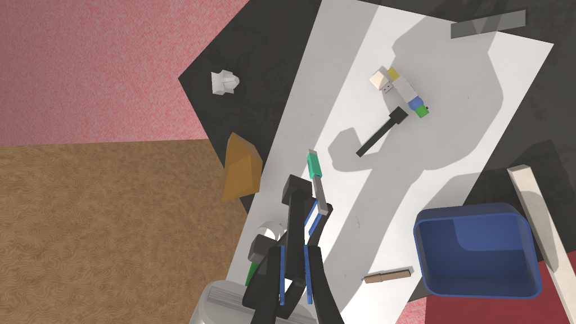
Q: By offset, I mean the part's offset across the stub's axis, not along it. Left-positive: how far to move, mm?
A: -16.3 mm
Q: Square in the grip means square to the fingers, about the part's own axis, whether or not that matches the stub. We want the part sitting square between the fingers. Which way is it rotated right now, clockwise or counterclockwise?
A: Right now it's rotated clockwise, by 24°.
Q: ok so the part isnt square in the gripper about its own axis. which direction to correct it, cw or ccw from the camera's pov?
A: ccw
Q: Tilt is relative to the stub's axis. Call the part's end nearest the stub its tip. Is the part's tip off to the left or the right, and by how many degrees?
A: The right, 3°
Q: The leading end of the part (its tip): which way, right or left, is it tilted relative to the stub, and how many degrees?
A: Right, 3°
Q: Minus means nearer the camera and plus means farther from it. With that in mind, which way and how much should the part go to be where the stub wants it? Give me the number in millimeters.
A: +26.3 mm
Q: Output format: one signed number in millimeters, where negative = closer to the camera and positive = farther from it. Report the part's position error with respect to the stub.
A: -26.3
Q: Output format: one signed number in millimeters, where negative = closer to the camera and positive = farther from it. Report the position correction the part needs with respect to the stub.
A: 26.3
